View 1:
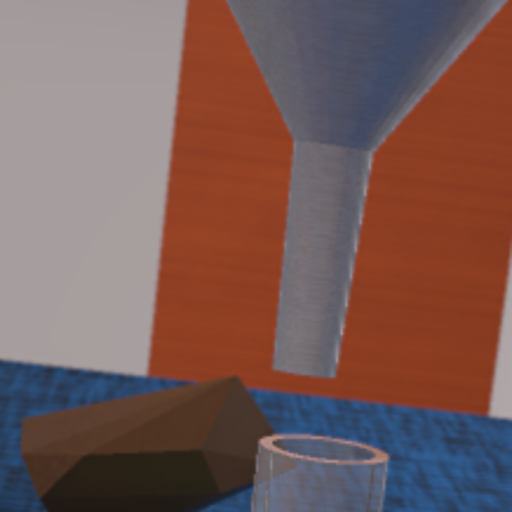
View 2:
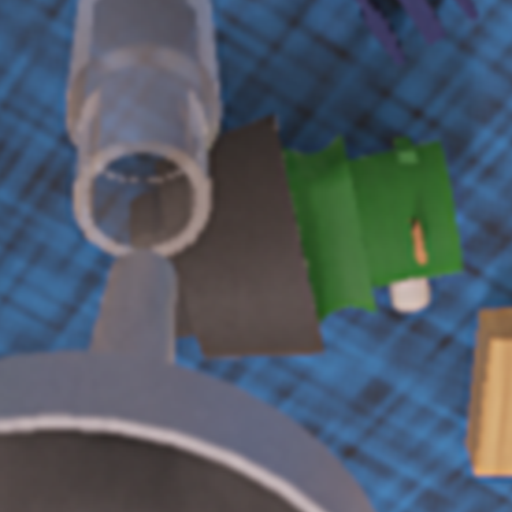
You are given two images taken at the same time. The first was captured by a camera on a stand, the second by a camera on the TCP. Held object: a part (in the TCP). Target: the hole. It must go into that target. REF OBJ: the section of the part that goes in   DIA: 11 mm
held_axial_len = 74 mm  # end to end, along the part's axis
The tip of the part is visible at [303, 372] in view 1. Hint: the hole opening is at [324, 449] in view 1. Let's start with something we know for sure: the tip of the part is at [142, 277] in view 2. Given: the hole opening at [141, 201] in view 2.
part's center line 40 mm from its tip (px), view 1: [342, 84]
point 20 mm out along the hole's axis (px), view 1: [341, 310]
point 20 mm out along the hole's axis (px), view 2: [140, 278]
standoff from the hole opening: 11.1 mm
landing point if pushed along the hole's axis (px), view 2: [143, 235]
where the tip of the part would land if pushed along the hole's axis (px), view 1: [294, 450]
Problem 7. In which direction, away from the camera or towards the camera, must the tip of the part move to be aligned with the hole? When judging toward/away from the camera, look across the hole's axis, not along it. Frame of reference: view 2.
towards
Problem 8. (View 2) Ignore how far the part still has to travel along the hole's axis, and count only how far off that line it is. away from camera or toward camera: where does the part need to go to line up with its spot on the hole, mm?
toward camera, 5.4 mm
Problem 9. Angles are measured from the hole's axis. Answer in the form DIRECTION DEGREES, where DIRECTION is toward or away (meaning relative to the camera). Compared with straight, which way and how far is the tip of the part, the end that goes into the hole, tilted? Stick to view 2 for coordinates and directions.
away 3.5
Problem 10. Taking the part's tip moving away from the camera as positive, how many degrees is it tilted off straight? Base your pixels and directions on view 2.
3.5°
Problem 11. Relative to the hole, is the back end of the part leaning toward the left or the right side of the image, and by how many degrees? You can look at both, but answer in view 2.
Toward the left side, 3.6 degrees
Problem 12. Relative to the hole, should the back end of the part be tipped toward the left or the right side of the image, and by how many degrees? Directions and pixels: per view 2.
Toward the right side, 3.6 degrees
